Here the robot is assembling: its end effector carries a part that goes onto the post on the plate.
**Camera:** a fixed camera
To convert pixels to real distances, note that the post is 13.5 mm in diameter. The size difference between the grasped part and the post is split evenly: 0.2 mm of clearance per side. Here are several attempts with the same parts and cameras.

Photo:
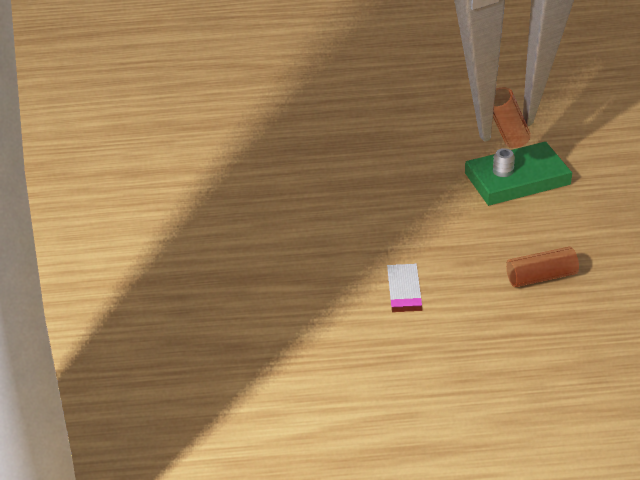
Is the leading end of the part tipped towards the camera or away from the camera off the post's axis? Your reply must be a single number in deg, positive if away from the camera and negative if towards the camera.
13.3
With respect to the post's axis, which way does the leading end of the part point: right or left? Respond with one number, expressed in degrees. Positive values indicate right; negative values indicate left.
20.1
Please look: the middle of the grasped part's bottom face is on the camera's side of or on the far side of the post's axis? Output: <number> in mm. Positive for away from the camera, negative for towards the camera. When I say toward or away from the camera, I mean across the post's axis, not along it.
-2.1
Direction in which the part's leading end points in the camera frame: [0.43, 0.57, 0.71]

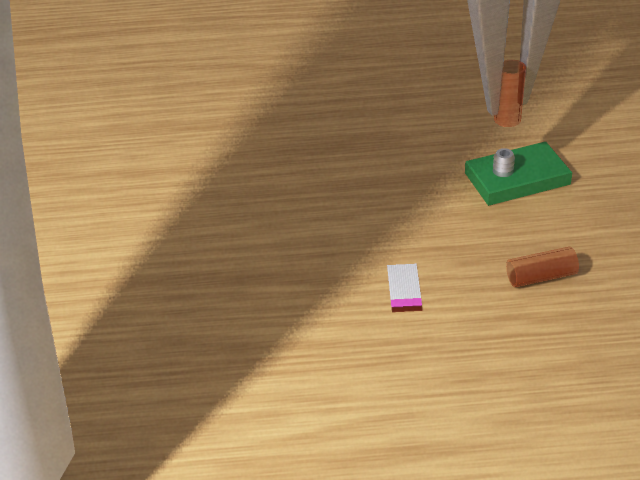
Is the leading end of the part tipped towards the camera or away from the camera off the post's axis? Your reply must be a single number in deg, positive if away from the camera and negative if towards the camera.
0.0
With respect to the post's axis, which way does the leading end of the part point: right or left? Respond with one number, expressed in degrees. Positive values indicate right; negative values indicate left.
0.0
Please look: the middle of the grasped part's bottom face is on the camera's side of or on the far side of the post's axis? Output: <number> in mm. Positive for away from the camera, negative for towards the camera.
0.0
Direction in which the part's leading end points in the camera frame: [0.05, 0.74, 0.67]

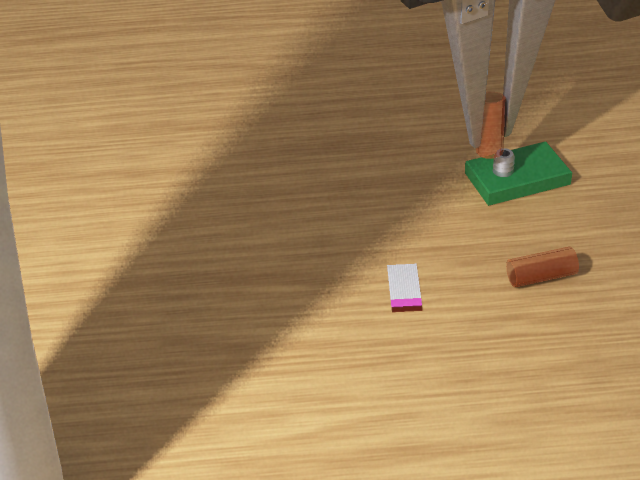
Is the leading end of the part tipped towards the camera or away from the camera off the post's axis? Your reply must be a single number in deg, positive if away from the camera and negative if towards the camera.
-7.6
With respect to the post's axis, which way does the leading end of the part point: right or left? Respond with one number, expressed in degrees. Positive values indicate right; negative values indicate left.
2.0
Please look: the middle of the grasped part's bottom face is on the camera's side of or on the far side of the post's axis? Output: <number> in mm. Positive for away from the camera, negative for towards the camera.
-7.6
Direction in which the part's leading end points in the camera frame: [0.07, 0.83, 0.56]

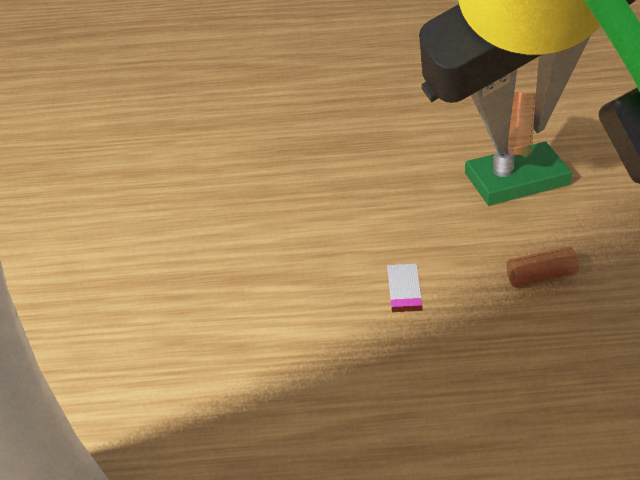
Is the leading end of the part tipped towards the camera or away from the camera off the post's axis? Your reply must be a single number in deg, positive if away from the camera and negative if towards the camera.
-33.1
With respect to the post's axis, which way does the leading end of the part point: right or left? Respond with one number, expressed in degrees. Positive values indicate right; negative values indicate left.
-0.1
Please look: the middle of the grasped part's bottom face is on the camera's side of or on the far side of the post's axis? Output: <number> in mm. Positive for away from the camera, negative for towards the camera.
-10.4
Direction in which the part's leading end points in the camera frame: [-0.06, 0.98, 0.16]

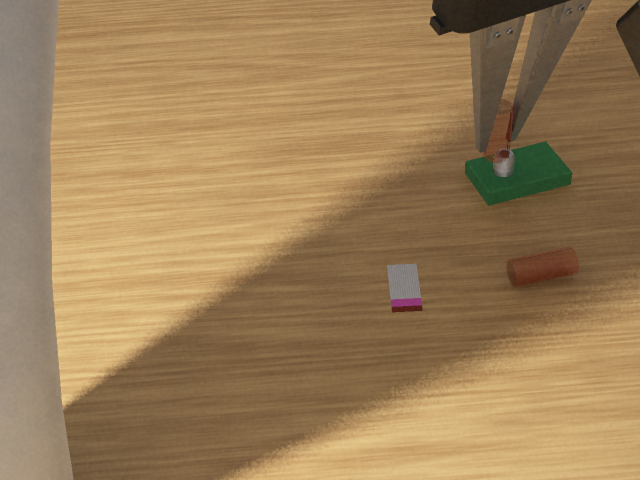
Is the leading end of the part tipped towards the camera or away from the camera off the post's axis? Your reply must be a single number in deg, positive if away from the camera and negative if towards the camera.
4.1
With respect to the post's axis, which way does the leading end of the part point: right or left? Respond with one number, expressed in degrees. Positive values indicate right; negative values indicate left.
-0.4
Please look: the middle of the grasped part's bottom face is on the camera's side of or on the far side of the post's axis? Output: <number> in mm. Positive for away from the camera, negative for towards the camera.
-4.3
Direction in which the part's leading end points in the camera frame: [0.06, 0.69, 0.72]
